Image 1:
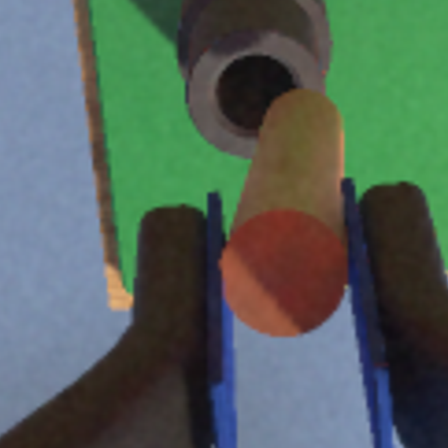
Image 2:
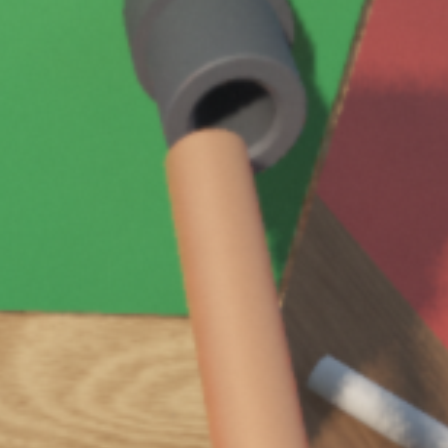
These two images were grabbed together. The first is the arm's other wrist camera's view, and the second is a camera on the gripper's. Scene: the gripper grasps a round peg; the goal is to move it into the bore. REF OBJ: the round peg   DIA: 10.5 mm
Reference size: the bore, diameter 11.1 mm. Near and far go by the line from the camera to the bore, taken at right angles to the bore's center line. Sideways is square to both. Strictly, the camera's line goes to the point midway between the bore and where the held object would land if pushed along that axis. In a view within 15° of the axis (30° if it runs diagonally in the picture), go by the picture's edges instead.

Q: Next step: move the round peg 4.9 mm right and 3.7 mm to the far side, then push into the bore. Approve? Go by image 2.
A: No. Swing the round peg's back end 4 degrees right and 13 degrees to the near side, pivoting on its tip. Then make that move, and guide it straight in.
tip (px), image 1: [303, 128]
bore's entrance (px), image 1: [255, 94]
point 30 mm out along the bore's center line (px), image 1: [258, 183]
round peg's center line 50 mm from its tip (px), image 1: [293, 202]
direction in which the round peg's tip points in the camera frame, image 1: [0.00, -0.01, 1.00]
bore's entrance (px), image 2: [235, 121]
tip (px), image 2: [206, 159]
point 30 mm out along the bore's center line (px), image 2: [278, 262]
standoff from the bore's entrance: 11.0 mm
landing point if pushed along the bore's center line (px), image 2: [193, 111]
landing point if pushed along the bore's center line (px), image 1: [300, 99]
